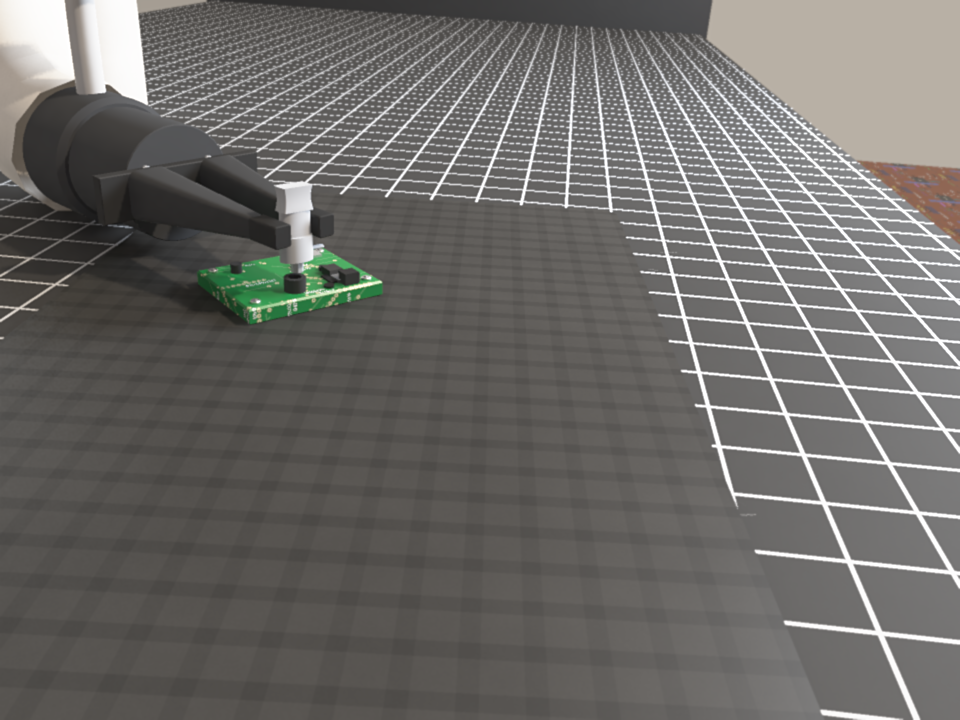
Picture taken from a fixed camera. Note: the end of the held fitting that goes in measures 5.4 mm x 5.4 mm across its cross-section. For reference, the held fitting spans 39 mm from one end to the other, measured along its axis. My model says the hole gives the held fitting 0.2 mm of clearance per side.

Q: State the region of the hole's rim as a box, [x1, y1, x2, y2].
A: [287, 274, 301, 279]
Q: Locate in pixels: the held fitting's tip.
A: (297, 271)
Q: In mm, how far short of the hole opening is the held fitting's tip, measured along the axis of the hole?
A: 1.7 mm
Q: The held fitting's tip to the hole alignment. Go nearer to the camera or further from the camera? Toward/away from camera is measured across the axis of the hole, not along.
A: nearer
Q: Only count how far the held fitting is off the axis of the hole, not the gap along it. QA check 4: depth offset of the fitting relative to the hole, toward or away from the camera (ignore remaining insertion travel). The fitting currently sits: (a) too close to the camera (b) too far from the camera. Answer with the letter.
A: b
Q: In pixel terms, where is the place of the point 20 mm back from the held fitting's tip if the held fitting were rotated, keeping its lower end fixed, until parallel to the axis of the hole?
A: (295, 228)
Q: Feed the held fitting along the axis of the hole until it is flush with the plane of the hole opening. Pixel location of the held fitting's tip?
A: (297, 275)
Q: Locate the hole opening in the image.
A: (294, 276)
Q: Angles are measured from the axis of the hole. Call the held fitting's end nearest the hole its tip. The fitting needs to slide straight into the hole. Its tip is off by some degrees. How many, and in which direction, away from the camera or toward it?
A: 3 degrees, toward the camera.
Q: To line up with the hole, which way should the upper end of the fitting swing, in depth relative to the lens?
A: Toward the lens
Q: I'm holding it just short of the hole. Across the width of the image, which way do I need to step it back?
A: To the left.
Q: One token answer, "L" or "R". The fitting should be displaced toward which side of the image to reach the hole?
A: L
